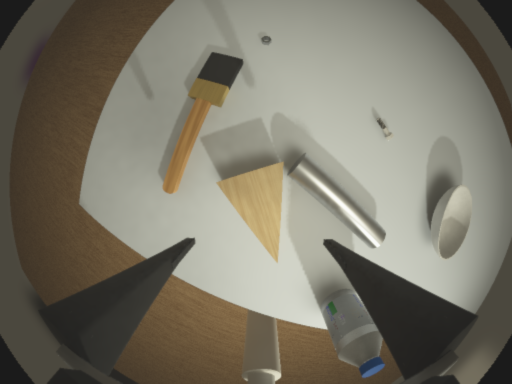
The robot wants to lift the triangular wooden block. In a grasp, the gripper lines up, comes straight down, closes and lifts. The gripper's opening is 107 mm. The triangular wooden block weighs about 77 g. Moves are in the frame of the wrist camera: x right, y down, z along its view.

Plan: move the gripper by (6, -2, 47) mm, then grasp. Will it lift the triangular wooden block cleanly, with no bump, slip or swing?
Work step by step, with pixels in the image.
Open fingertips: (214, 228) and (313, 228)
Their height above the table: 38 mm
Way in: clear.
Between the pads: nothing. They close 7 mm short of it.
Answer: No

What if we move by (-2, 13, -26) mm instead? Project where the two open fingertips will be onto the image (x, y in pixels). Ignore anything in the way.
(183, 266) and (332, 267)

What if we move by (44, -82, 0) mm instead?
(248, 141) and (366, 147)

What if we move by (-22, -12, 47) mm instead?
(190, 218) and (288, 219)

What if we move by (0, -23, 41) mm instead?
(207, 209) and (310, 210)

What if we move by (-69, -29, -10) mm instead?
(123, 205) and (238, 209)

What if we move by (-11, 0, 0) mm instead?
(183, 239) and (310, 242)

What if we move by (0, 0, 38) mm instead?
(207, 231) and (310, 232)

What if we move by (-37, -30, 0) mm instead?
(156, 204) and (280, 206)
